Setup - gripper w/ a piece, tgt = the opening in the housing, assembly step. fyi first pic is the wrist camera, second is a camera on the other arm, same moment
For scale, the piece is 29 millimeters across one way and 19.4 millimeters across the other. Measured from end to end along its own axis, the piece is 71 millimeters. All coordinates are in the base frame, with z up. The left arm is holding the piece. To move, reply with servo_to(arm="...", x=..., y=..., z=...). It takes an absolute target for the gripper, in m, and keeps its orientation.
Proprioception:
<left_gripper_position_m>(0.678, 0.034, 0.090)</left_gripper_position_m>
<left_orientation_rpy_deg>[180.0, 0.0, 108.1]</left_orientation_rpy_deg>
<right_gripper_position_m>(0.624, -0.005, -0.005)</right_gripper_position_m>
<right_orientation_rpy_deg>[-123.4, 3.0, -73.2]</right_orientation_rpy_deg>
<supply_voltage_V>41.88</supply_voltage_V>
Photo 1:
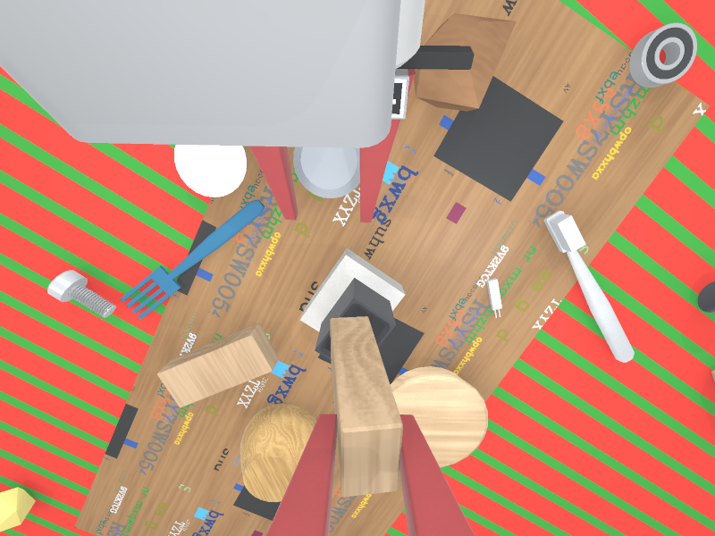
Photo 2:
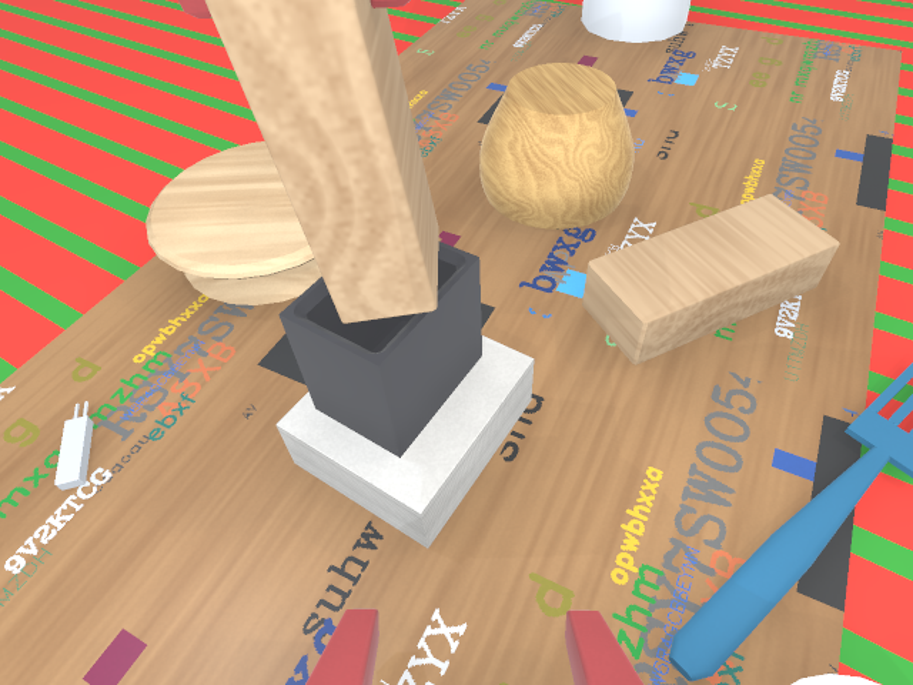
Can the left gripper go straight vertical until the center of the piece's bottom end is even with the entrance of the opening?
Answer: servo_to(arm="left", x=0.678, y=0.034, z=0.088)

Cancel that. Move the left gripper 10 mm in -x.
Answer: servo_to(arm="left", x=0.668, y=0.034, z=0.090)
